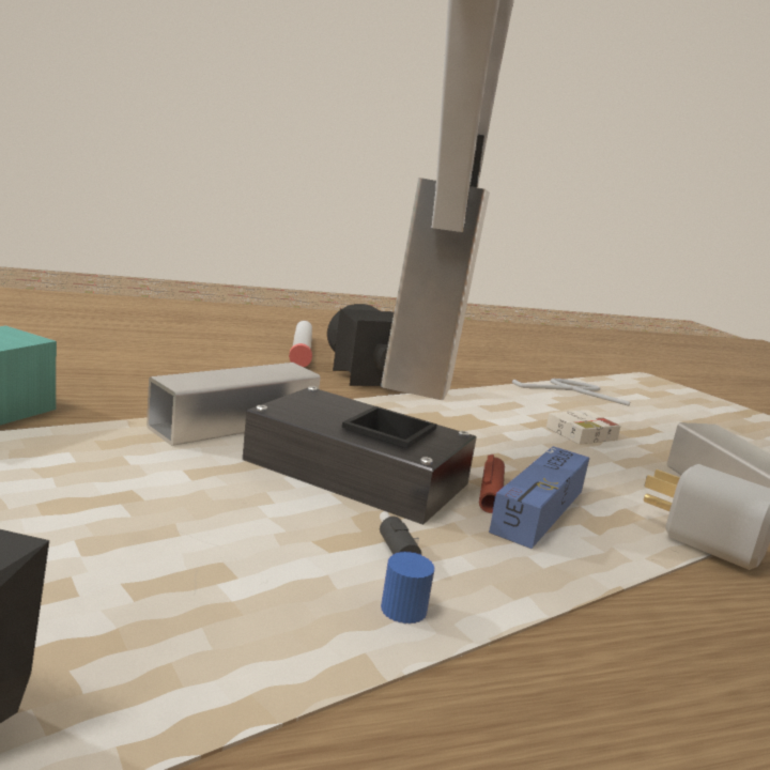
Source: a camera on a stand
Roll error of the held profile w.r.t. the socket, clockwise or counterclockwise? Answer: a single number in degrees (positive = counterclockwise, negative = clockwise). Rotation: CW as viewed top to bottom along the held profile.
15
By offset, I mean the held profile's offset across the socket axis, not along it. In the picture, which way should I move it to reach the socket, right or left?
left
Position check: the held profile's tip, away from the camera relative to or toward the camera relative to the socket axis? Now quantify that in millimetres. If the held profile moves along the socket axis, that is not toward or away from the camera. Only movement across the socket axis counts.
Toward, 14.8 mm
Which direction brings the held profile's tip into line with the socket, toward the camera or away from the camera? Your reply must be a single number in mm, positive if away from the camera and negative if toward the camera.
14.8
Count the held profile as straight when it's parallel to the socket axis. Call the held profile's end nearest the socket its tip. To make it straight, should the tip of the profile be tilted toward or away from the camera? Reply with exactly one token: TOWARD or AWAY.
AWAY
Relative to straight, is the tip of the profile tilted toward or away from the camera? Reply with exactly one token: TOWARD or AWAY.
TOWARD
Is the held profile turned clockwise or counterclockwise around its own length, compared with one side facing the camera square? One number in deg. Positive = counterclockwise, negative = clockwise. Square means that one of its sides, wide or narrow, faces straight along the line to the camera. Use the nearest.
-7
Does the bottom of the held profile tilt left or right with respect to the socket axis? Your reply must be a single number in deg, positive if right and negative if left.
-2
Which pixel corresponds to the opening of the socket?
[390, 423]
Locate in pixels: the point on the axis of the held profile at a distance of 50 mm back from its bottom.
[436, 284]
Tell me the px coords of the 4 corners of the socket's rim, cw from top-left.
[349, 422], [377, 408], [431, 423], [405, 439]
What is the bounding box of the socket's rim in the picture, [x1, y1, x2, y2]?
[349, 408, 431, 439]
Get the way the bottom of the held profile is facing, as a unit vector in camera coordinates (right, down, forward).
[-0.17, 0.96, 0.24]
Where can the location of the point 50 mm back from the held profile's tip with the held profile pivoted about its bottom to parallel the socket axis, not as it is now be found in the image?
[432, 284]
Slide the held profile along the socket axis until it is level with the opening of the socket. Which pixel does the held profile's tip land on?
[408, 436]
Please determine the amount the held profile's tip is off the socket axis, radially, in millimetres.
17.8 mm
